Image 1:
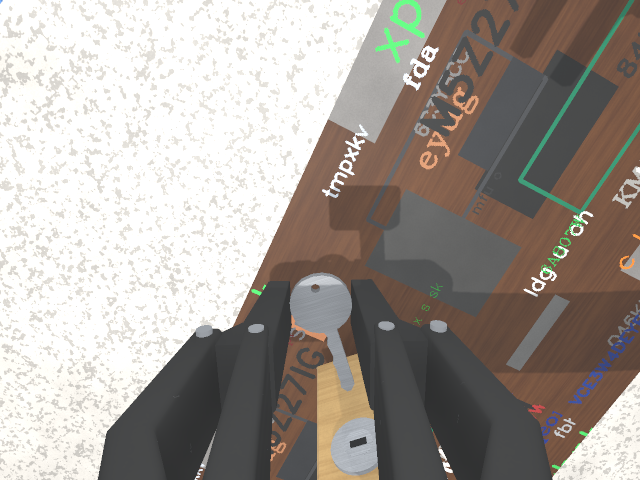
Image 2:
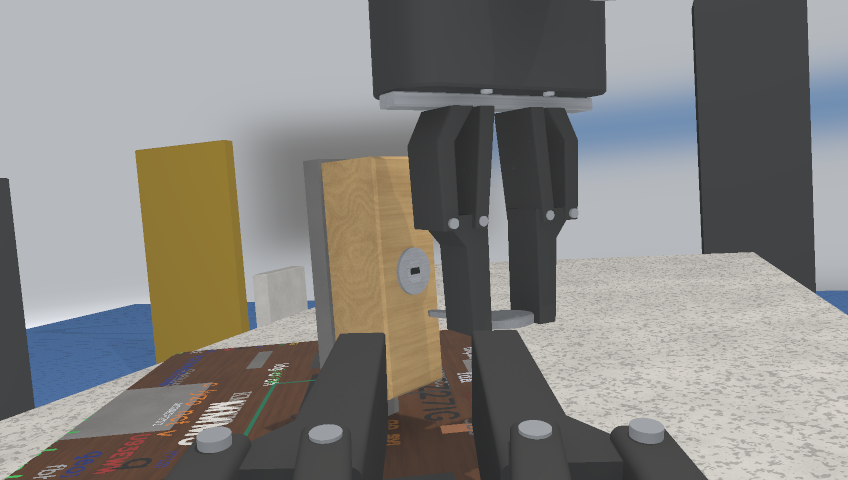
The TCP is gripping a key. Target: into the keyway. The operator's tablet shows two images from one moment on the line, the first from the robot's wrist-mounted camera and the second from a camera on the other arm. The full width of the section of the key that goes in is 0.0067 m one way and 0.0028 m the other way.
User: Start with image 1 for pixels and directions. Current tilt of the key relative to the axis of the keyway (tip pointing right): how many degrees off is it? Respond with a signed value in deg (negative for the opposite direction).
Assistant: -2.9

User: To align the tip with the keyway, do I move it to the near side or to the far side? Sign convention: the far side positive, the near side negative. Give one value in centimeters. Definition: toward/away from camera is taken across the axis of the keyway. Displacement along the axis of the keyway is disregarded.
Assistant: -2.07

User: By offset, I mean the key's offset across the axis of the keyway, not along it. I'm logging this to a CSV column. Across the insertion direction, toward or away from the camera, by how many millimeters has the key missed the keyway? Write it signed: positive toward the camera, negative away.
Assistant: -20.7

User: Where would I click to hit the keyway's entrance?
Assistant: (358, 442)

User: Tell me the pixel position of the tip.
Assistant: (349, 388)

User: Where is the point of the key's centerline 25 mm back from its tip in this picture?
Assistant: (334, 344)

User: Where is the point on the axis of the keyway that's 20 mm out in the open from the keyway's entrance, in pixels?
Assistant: (342, 404)

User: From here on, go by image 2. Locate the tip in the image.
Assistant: (429, 312)

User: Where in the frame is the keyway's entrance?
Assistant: (415, 270)

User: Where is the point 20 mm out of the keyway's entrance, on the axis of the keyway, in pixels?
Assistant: (445, 271)

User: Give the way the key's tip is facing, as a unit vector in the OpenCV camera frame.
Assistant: [-0.73, 0.01, 0.68]

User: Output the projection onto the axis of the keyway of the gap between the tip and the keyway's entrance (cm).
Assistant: 0.89

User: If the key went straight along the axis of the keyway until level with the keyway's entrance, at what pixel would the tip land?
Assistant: (416, 311)

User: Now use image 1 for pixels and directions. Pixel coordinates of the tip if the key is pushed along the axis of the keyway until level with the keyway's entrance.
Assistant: (354, 403)

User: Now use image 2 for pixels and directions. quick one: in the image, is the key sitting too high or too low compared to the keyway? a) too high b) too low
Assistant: b

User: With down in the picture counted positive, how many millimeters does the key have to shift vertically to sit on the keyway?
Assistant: -21.2 mm

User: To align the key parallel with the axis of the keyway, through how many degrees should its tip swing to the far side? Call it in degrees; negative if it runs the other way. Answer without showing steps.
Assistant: -2.9
